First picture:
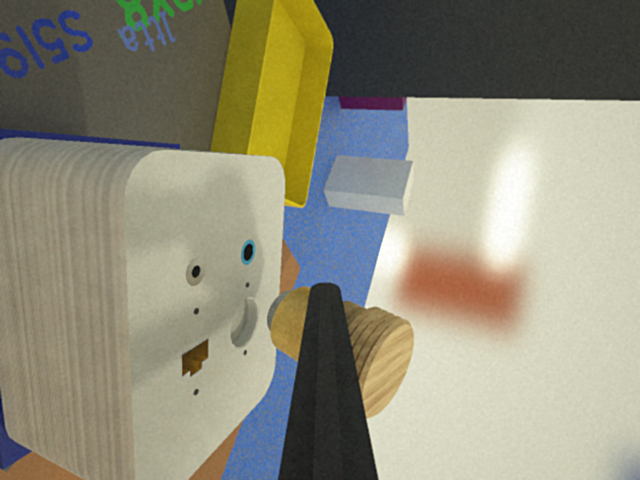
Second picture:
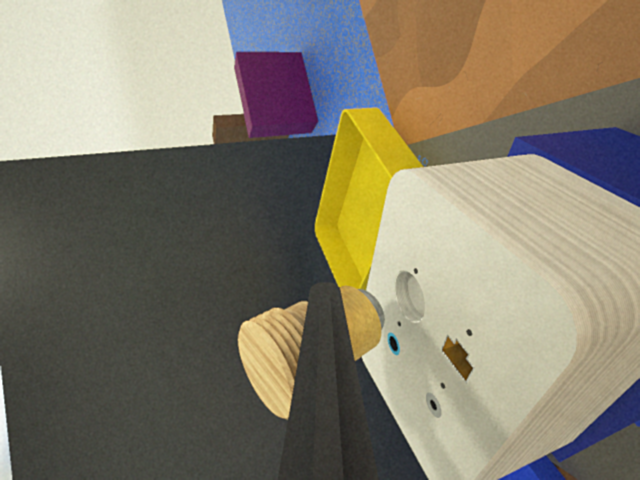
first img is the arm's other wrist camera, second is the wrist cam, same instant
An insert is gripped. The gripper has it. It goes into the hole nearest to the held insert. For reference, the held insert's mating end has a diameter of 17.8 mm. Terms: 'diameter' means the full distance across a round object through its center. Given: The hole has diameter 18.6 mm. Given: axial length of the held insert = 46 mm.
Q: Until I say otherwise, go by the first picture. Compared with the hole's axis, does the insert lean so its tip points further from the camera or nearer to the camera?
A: Further
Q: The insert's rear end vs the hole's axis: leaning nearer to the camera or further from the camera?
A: Nearer
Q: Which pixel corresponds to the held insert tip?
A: (283, 311)
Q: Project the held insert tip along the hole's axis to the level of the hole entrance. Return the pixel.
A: (251, 303)
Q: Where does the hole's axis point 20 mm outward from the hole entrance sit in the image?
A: (292, 335)
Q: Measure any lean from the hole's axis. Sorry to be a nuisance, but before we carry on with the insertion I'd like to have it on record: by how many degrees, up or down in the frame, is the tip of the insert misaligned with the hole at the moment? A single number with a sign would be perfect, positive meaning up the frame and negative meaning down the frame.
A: +12°
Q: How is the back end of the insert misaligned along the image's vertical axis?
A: Tilted down
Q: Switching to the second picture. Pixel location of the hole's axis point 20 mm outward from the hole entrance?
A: (359, 309)
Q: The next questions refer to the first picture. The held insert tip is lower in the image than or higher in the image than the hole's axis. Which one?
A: Higher
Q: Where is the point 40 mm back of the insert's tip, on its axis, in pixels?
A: (374, 361)
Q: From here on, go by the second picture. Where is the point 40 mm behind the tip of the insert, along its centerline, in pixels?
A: (278, 362)
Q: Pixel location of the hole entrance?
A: (408, 296)
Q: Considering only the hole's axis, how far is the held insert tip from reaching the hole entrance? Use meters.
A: 0.0142 m
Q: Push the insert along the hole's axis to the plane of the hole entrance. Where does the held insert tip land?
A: (399, 302)
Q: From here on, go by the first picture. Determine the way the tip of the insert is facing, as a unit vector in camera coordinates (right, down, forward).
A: [-0.75, -0.26, 0.60]
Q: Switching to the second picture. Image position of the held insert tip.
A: (367, 310)
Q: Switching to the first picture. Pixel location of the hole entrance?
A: (245, 322)
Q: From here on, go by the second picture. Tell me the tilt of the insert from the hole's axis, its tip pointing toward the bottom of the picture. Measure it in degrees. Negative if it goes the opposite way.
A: -12
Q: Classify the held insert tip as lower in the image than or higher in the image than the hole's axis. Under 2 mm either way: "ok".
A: ok
